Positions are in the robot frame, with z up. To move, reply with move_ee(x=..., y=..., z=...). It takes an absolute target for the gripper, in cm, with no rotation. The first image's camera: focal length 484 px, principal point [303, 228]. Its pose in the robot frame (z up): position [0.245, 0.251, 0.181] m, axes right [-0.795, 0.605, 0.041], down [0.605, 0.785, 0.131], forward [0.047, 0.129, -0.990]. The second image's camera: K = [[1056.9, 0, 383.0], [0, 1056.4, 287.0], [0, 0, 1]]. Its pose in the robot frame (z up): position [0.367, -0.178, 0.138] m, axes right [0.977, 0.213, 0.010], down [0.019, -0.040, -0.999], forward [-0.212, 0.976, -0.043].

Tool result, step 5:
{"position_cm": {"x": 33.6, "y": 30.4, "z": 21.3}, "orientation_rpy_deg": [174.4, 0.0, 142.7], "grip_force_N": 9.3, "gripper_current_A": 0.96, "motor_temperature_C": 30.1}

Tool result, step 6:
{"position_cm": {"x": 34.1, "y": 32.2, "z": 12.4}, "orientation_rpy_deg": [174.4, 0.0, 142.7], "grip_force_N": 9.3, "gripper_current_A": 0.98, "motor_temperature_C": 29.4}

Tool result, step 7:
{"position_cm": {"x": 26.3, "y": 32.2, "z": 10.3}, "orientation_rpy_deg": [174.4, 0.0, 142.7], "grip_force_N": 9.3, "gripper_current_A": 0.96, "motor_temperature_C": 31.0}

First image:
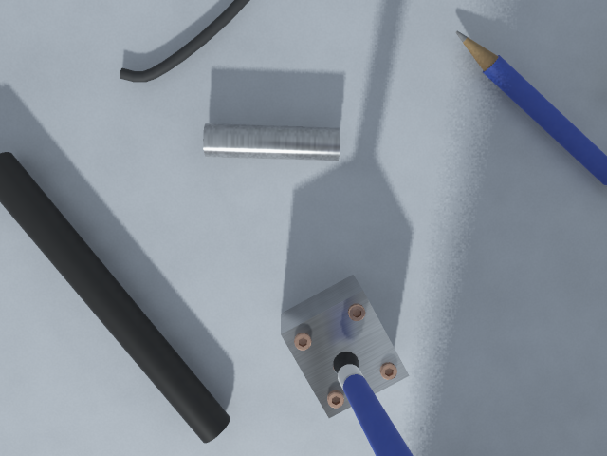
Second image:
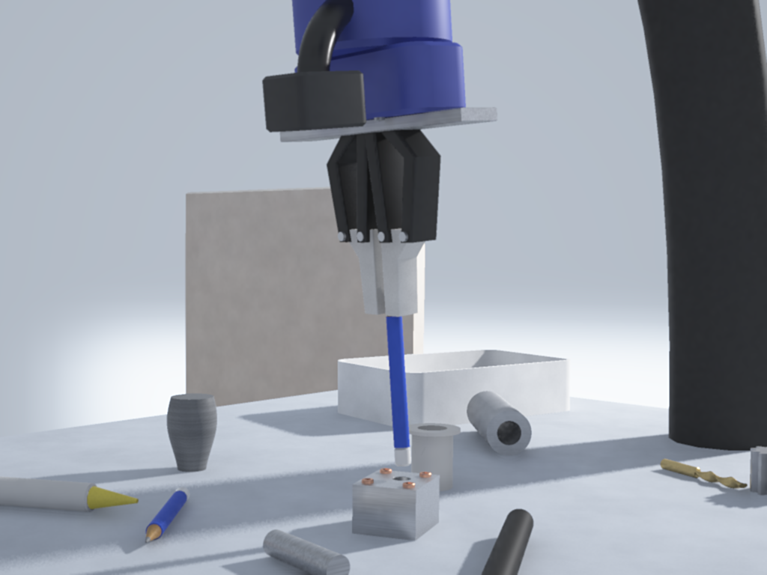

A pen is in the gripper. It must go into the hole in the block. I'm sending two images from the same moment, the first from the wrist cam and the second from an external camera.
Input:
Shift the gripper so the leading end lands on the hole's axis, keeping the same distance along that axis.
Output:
move_ee(x=26.2, y=32.1, z=10.3)

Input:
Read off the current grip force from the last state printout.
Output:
9.3 N

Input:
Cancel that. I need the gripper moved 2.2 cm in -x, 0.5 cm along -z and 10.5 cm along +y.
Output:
move_ee(x=24.1, y=42.7, z=9.8)
